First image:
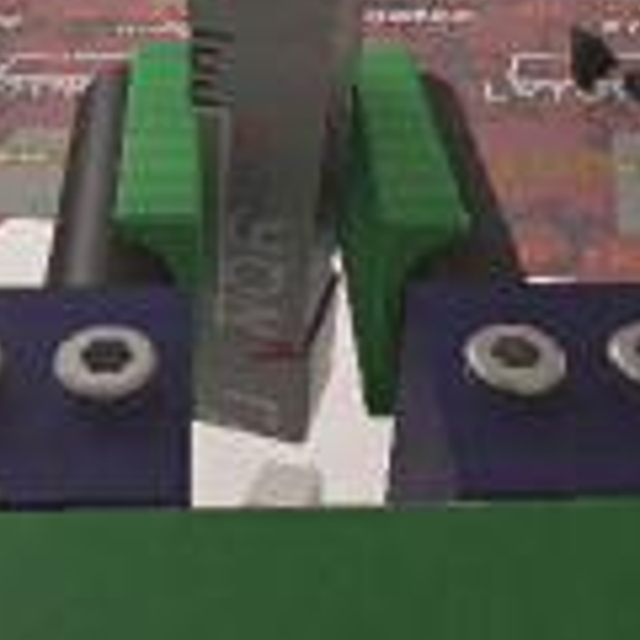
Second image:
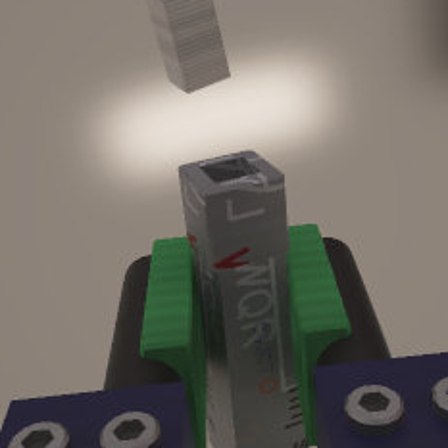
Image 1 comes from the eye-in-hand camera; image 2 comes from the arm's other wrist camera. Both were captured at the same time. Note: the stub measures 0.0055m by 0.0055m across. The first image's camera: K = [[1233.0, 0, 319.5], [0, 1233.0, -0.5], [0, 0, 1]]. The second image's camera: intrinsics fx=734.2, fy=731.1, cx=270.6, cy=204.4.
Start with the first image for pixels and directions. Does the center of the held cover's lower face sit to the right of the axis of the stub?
no
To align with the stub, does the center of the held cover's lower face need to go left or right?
right
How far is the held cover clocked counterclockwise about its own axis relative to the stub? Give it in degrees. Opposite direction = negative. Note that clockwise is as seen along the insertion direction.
4.4
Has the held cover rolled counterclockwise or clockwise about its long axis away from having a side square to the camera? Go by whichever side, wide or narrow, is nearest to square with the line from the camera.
clockwise
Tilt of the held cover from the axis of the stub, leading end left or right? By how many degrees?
7.2° left
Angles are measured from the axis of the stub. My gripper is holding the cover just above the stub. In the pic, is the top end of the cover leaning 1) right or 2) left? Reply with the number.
1
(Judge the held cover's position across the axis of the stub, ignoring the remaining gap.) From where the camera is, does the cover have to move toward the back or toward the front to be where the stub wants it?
back
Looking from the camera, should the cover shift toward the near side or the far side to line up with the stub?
Far side
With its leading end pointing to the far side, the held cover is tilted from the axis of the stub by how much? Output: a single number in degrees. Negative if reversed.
7.4
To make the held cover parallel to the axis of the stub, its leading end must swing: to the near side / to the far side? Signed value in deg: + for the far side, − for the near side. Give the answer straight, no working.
-7.4
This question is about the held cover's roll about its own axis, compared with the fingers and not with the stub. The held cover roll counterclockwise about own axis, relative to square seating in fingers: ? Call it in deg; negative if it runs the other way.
-19.3
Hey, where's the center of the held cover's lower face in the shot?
x=261, y=393
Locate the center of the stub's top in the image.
x=282, y=484
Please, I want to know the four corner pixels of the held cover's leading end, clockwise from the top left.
x=223, y=342, x=334, y=367, x=304, y=449, x=184, y=421
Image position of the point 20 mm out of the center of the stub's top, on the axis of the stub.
x=263, y=292
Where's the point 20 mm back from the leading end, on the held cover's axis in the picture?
x=272, y=198
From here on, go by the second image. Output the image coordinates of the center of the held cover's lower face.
x=229, y=169
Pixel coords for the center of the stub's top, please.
x=199, y=78
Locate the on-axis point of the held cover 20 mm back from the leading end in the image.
x=244, y=307
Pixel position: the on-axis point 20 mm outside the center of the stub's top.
x=235, y=219
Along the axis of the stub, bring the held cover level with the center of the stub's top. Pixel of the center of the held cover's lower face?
x=208, y=84
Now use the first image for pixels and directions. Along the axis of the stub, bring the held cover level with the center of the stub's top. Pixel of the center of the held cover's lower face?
x=273, y=501
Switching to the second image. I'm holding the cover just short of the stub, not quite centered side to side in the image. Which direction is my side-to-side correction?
Leftward.
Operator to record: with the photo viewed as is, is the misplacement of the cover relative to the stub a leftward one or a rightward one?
Rightward
